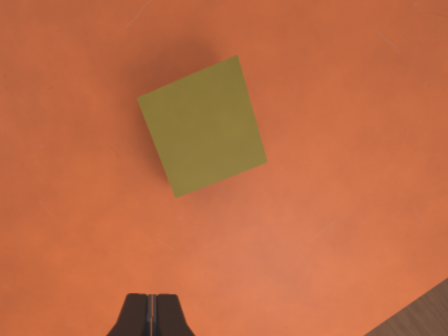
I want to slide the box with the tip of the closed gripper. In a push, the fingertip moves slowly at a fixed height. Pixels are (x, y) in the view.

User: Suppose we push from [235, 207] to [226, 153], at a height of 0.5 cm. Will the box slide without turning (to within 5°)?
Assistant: No
